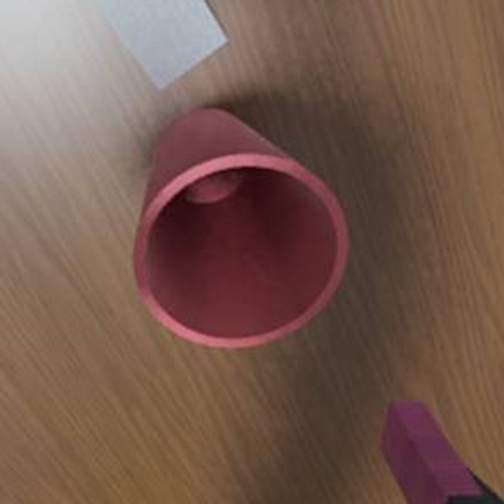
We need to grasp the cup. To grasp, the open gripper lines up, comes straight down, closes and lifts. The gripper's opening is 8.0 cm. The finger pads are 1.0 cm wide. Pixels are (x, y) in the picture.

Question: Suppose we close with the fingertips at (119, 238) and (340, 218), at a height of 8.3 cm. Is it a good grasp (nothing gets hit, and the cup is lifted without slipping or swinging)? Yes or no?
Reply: Yes
